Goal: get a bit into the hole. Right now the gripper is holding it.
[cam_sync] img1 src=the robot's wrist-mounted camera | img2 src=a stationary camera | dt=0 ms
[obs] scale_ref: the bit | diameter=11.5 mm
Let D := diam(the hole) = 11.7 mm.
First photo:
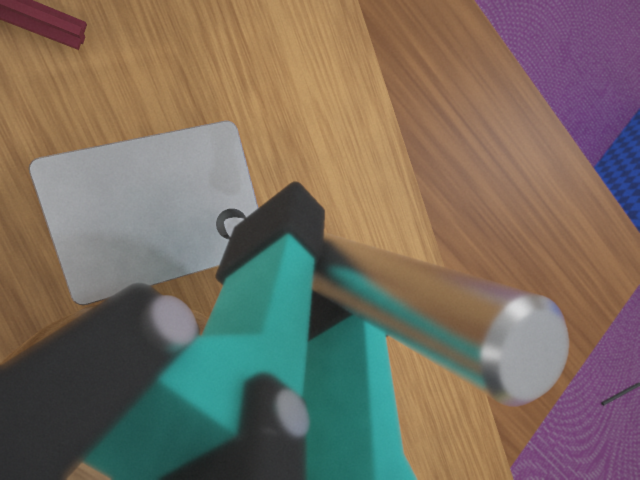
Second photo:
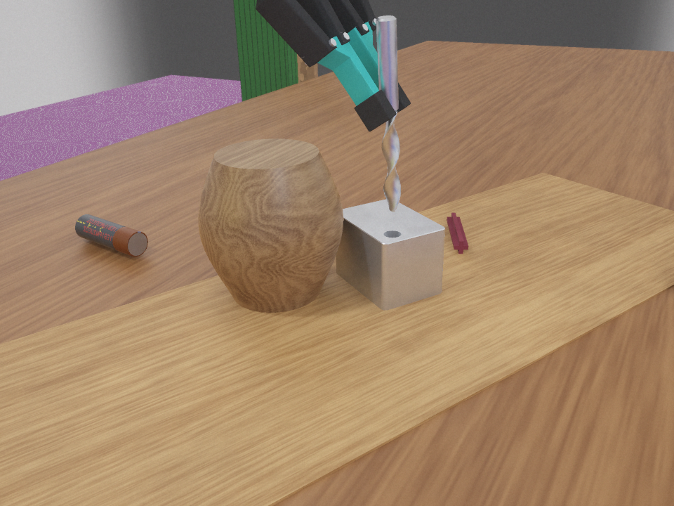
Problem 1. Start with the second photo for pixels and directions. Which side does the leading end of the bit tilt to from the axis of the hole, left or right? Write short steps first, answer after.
Leading end at (392, 207)
50 mm back along its center line: (390, 134)
If it were straight, that would be at (393, 132)
The difference has a component of 3.6 px left
At about 1.63 px/mm, that's 3.6 / 1.63 = 2.2 mm
Its tail end leans asin(2.2 / 50) = 3° that way, so its leading end points right
=> right

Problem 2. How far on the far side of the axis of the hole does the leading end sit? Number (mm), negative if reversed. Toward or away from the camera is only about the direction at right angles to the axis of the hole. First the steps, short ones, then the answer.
Leading end at (392, 207), hole at (392, 234)
Gap along the axis ≈ 18.6 mm
Pushed straight in, it lands at (392, 234)
Its miss has a component of 0.0 px away from the camera
Scale that way ≈ 0.6 px/mm
Offset = 0.0 / 0.6 = 0.0 mm
=> 0.0

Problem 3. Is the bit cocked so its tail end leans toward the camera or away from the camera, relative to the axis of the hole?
toward
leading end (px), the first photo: (240, 225)
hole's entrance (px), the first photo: (232, 224)
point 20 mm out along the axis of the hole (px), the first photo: (241, 226)
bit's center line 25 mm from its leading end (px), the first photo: (262, 235)
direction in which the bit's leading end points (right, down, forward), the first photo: [-0.40, -0.13, 0.91]
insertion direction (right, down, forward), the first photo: [-0.33, -0.06, 0.94]
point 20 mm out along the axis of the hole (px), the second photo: (392, 206)
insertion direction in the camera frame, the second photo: [0.02, 0.90, 0.43]
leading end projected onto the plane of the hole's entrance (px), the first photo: (232, 224)
